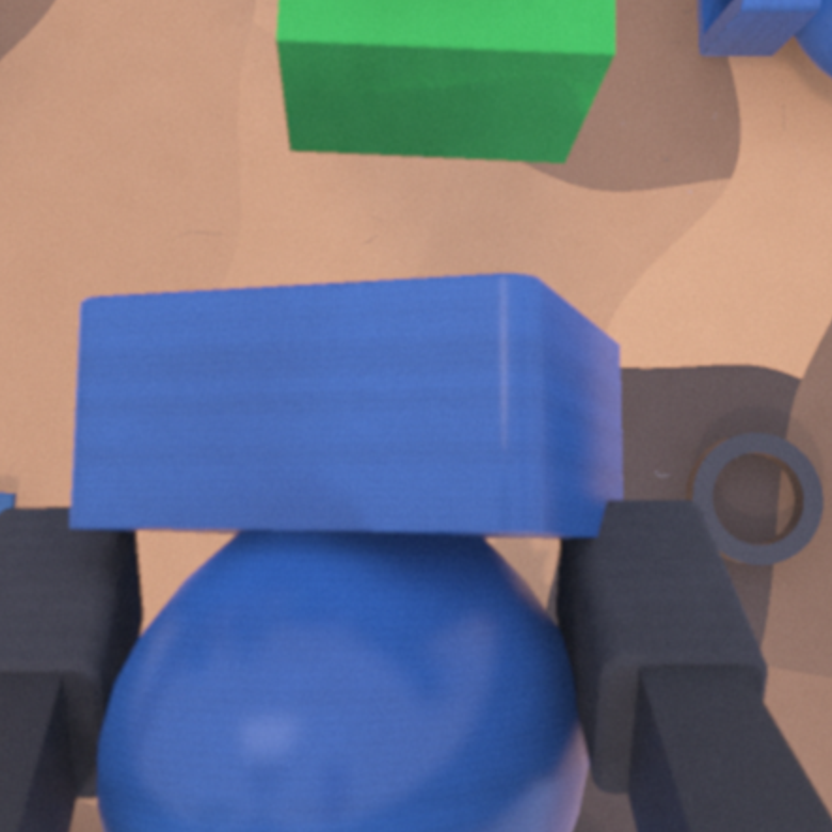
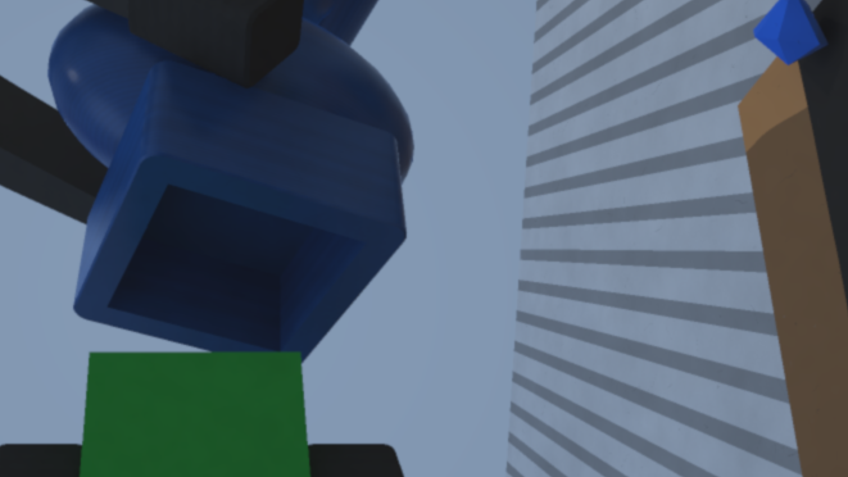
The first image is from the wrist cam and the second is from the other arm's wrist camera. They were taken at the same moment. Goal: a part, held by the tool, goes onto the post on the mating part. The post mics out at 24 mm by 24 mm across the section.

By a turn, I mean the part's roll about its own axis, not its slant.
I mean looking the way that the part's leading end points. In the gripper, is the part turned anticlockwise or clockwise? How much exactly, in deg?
Anticlockwise, 20.3°
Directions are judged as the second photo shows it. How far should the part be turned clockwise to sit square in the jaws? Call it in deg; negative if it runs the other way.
-20.3
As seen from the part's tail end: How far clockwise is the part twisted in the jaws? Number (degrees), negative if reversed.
-20.3
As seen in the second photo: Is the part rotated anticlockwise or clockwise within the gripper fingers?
Clockwise
